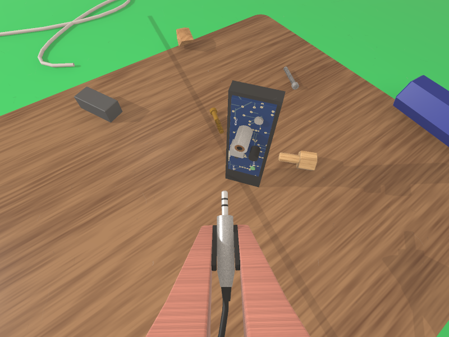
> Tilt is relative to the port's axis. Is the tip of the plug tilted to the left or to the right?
The tip is tilted to the left.
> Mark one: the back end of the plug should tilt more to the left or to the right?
left
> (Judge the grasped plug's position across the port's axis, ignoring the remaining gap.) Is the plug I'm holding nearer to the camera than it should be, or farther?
It's nearer than it should be.
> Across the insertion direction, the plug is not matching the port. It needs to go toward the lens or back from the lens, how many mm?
Back from the lens, 3.1 mm.
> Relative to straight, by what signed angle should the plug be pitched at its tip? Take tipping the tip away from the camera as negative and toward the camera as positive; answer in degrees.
-7°
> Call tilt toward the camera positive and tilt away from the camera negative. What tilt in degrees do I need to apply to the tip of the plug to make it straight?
-7°
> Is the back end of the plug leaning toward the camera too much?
No
